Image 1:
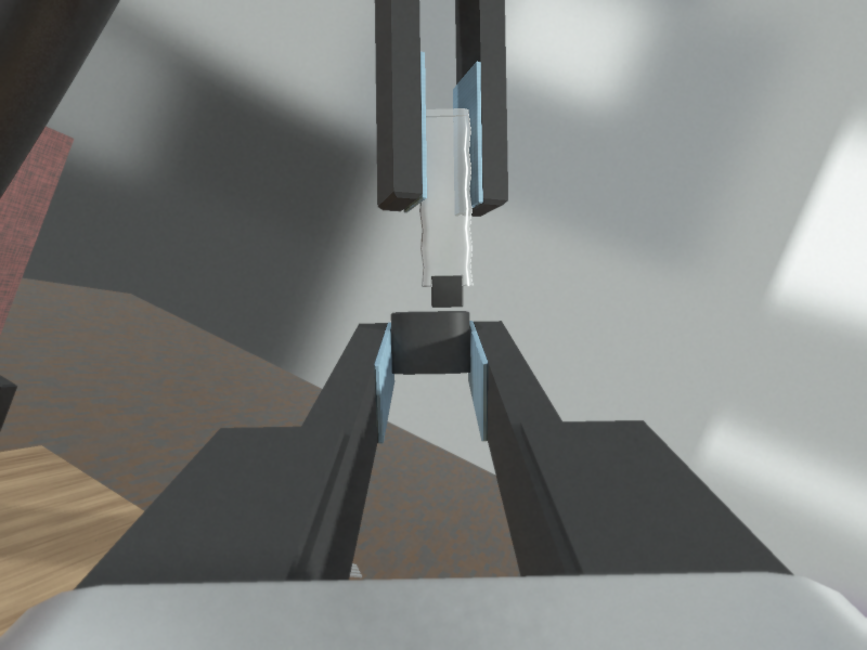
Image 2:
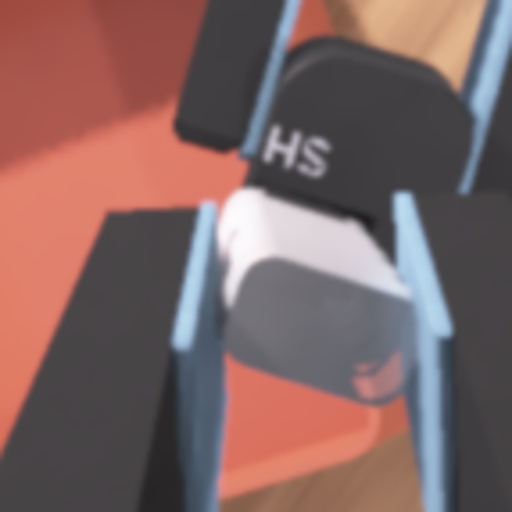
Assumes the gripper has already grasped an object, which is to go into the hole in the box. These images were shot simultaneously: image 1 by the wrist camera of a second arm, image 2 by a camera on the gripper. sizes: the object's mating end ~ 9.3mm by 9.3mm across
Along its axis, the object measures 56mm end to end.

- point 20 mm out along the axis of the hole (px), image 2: (323, 303)
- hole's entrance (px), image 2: (319, 249)
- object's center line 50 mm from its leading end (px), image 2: (318, 320)
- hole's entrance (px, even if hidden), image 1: (435, 314)

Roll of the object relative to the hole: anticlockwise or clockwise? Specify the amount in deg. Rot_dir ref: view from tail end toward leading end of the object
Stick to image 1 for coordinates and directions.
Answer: clockwise, 2.0°

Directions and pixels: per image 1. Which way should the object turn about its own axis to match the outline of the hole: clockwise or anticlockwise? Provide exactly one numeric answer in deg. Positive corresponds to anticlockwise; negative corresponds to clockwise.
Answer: 2.0

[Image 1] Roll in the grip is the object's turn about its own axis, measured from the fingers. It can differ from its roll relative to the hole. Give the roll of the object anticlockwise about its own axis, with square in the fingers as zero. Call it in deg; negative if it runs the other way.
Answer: -21.3
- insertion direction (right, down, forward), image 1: [0.02, 1.00, -0.02]
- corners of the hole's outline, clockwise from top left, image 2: (287, 192), (377, 219), (350, 306), (260, 280)
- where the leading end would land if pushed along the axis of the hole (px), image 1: (447, 313)
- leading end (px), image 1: (447, 306)

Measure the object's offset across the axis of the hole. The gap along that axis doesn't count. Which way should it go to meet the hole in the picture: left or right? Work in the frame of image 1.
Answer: Left

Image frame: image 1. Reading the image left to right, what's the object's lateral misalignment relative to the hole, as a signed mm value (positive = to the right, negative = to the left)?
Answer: +3.6 mm
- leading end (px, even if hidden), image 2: (287, 241)

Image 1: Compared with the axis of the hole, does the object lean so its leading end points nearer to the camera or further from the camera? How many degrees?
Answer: further, 7.9°

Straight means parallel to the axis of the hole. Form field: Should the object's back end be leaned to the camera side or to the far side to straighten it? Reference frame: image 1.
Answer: The back end should be leaned 7.9° to the far side.
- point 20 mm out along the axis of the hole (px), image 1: (434, 247)
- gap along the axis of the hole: 2.3 mm
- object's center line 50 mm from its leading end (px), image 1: (444, 133)
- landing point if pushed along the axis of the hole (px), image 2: (287, 236)
